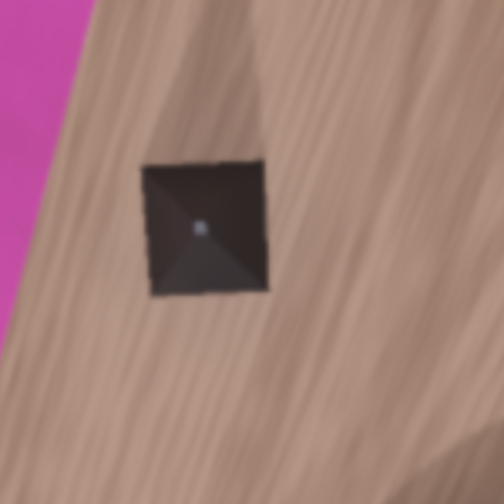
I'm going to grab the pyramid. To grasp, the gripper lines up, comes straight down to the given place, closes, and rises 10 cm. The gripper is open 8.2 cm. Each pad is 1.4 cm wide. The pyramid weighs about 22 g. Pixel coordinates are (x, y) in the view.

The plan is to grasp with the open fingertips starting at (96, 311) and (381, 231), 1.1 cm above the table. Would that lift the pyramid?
Yes.
